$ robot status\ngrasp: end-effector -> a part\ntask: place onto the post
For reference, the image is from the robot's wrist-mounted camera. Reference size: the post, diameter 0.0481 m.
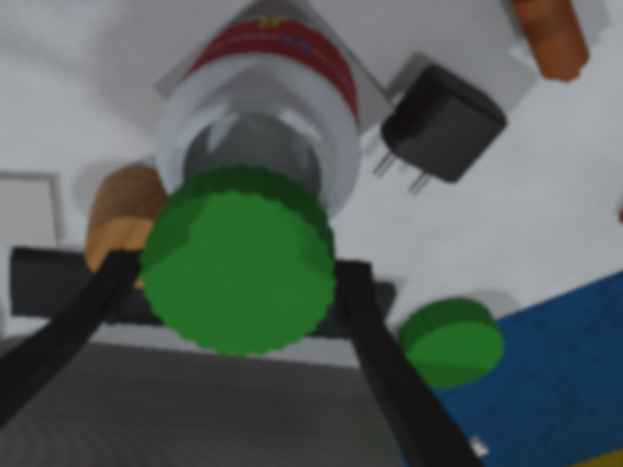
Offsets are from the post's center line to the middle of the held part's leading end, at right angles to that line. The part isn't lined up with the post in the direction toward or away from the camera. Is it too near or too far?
Too far

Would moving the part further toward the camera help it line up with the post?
Yes
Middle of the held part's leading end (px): (245, 246)
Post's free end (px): (252, 178)
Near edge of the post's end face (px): (271, 103)
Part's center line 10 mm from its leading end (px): (241, 265)
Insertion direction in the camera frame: [0.02, -0.44, 0.90]
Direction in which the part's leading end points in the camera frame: [0.02, -0.44, 0.90]
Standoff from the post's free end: 1 mm
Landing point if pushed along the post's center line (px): (245, 245)
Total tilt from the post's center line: 0 degrees
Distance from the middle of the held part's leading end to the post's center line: 22 mm
